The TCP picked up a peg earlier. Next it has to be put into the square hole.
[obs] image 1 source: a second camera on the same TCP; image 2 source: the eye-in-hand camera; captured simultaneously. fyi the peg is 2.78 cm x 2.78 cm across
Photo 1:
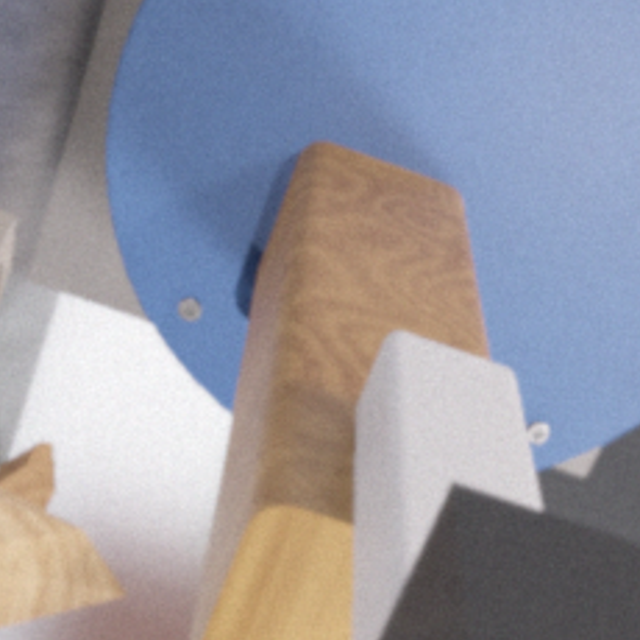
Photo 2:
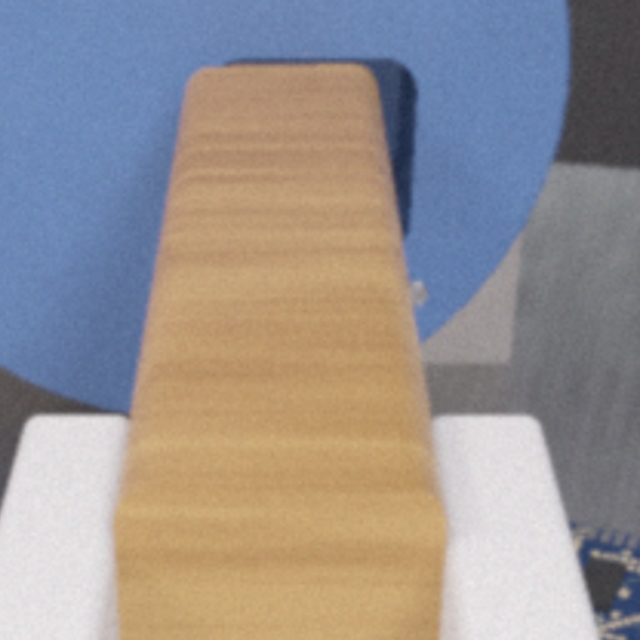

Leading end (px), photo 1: [358, 243]
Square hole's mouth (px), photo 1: [343, 261]
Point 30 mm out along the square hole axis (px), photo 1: [340, 331]
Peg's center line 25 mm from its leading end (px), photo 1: [357, 299]
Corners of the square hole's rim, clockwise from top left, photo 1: [287, 141], [467, 207], [395, 373], [225, 313]
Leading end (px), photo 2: [280, 158]
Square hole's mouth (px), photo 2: [309, 160]
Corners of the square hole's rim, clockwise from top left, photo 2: [204, 59], [420, 57], [408, 256], [206, 256]
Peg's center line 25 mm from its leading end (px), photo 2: [280, 220]
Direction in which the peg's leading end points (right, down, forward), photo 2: [0.08, -0.52, 0.85]
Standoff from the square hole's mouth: 1.6 mm
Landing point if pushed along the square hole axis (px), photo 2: [280, 154]
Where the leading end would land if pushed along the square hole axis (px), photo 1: [358, 240]

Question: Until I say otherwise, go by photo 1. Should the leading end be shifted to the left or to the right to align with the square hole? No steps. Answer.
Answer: Left

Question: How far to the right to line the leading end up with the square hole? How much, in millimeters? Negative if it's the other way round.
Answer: -2.4

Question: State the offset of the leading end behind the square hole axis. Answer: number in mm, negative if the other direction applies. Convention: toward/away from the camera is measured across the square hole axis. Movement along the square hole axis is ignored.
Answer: -3.8

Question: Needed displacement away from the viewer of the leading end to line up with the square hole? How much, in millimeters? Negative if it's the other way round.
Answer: +3.8

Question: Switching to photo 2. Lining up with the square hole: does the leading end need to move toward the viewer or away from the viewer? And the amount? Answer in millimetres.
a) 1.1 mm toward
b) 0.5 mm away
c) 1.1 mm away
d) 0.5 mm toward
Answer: c

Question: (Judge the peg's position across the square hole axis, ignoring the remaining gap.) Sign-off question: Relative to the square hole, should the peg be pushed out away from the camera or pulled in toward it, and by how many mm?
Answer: Out away from the camera, 1.1 mm
